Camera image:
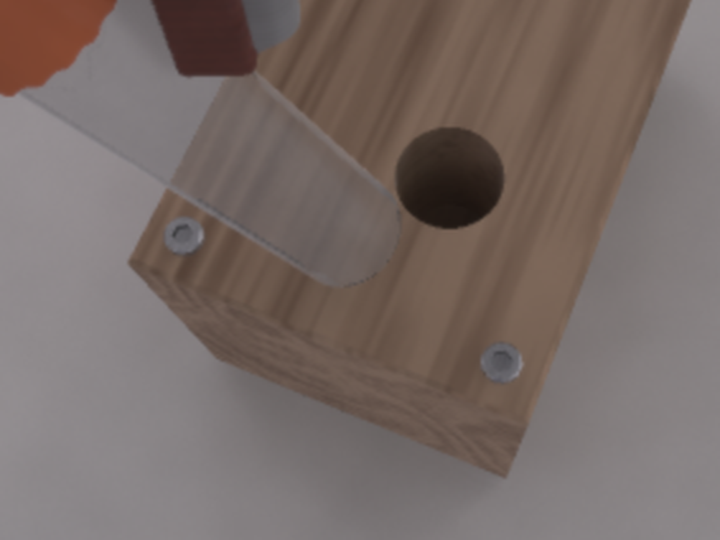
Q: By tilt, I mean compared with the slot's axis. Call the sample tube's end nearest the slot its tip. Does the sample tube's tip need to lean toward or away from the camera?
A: It needs to lean away from the camera.
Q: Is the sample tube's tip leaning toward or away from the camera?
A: It's leaning toward the camera.
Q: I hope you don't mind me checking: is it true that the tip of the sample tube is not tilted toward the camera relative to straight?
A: No
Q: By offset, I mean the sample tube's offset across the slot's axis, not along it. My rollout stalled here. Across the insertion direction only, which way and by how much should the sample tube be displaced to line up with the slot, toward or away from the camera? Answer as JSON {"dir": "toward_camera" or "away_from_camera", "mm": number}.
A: {"dir": "away_from_camera", "mm": 9.4}
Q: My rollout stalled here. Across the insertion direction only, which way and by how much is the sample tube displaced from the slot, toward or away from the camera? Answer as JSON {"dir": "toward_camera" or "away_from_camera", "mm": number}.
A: {"dir": "toward_camera", "mm": 9.4}
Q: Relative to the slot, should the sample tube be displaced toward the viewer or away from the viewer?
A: Away from the viewer
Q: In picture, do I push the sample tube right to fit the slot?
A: Yes
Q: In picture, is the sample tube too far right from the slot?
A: No
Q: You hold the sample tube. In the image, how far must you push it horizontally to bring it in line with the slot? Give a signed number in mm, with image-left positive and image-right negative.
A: -12.4 mm
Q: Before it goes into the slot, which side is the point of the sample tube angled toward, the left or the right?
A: It's angled toward the right.
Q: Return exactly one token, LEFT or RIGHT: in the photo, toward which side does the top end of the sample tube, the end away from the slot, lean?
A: LEFT
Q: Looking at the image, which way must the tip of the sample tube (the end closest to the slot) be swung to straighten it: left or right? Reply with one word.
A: left
